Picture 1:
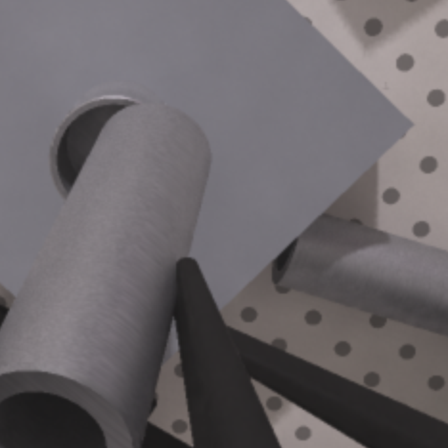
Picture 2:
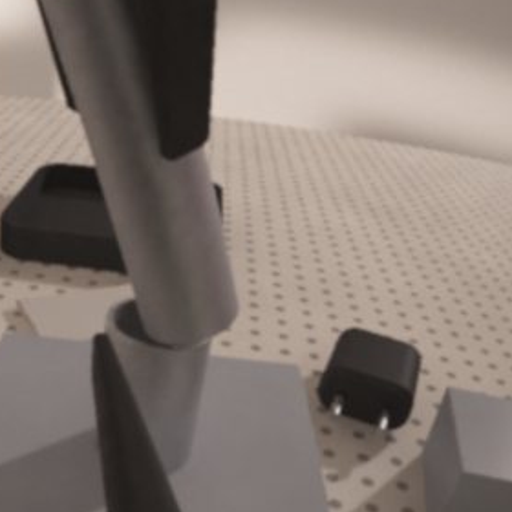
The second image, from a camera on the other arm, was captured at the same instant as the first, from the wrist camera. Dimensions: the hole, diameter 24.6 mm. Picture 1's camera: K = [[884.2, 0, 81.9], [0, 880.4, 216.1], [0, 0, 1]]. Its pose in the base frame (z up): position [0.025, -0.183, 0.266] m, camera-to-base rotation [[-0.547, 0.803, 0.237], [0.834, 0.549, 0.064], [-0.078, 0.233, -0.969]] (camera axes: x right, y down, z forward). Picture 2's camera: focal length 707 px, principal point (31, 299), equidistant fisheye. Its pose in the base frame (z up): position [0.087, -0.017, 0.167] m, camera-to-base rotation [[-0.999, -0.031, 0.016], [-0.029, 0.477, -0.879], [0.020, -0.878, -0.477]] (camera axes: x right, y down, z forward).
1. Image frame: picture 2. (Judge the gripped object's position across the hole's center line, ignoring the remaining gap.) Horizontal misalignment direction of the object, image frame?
right
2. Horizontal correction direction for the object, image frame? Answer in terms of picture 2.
left
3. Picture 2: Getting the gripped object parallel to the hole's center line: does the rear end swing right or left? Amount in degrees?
Right, 19°
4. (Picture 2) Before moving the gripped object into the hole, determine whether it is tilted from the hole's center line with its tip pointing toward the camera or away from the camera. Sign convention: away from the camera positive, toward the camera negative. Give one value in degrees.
6
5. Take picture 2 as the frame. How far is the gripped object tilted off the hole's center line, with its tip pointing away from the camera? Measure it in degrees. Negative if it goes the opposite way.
6
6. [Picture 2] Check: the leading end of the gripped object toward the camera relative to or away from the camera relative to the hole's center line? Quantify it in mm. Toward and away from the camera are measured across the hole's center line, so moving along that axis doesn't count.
Toward, 5 mm
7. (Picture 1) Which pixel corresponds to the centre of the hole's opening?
(113, 160)
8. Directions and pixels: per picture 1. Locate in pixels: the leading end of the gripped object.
(153, 156)
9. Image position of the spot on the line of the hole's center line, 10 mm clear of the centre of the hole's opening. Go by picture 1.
(111, 169)
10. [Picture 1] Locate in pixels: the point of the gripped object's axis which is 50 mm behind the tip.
(101, 293)
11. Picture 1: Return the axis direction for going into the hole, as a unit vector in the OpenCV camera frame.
[0.08, -0.23, 0.97]
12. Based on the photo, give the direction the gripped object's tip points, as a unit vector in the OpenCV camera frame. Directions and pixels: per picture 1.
[0.23, -0.50, 0.83]
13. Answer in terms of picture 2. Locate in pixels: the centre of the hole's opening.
(159, 320)
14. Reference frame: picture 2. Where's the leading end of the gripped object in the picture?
(191, 314)
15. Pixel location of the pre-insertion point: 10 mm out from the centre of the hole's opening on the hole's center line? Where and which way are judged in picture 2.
(164, 285)
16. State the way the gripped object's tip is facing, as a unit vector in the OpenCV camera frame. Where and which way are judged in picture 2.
[0.32, 0.82, 0.47]
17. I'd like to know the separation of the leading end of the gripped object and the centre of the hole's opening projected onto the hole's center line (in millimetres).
5 mm
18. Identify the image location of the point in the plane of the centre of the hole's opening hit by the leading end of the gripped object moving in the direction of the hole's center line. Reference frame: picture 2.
(188, 333)
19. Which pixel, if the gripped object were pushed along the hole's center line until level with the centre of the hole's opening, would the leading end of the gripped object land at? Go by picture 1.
(153, 151)
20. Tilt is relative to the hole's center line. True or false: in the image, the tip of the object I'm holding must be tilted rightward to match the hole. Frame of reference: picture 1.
False
